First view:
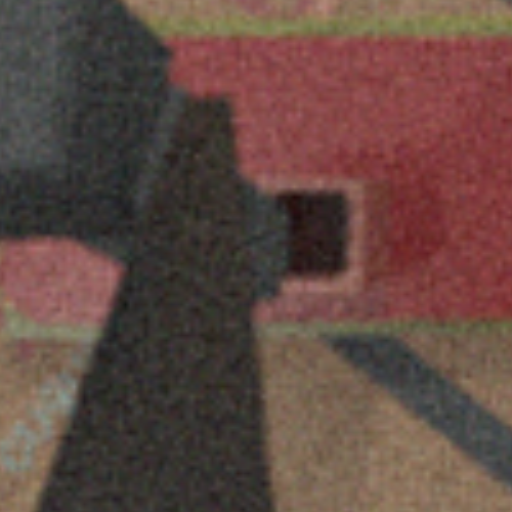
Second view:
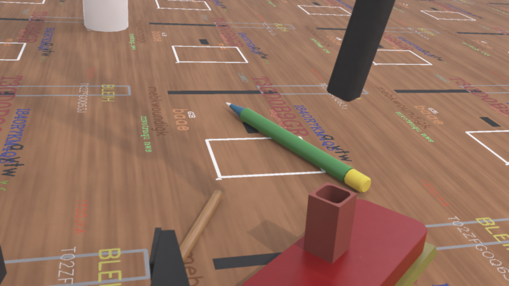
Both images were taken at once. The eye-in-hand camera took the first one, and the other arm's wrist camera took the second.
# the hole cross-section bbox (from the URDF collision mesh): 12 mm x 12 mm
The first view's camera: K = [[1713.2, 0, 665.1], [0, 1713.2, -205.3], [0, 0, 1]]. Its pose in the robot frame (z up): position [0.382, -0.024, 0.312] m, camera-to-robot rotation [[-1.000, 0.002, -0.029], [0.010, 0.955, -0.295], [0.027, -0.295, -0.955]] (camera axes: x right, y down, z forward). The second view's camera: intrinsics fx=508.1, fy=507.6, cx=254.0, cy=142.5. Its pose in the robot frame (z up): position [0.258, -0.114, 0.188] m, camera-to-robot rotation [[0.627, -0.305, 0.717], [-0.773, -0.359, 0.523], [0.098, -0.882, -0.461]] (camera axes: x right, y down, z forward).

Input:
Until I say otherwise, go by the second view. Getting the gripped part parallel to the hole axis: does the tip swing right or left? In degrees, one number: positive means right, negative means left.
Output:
11.6
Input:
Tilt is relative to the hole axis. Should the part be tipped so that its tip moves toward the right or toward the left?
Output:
Its tip should move toward the right.
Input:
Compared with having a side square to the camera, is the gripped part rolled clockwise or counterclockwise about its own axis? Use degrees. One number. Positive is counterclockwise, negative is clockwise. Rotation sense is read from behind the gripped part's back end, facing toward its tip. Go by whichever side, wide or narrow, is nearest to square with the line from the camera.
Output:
-22.1
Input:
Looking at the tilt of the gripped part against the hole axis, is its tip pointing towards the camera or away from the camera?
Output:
away
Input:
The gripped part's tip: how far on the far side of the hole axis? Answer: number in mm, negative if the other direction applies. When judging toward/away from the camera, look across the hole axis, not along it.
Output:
0.2
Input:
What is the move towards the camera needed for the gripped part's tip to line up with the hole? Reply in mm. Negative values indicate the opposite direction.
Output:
0.2
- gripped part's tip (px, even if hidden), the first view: [237, 253]
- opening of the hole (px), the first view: [306, 234]
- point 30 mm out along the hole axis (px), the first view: [261, 242]
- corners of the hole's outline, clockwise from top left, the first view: [263, 189], [353, 188], [350, 281], [259, 282]
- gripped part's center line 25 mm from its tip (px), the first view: [170, 209]
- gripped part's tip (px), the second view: [342, 94]
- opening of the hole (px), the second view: [333, 193]
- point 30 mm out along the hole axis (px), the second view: [340, 127]
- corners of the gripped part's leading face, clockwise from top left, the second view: [326, 91], [338, 86], [359, 97], [347, 102]
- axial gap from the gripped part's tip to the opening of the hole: 43.7 mm
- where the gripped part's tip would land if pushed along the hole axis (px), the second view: [331, 193]
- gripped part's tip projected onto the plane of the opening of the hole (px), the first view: [308, 240]
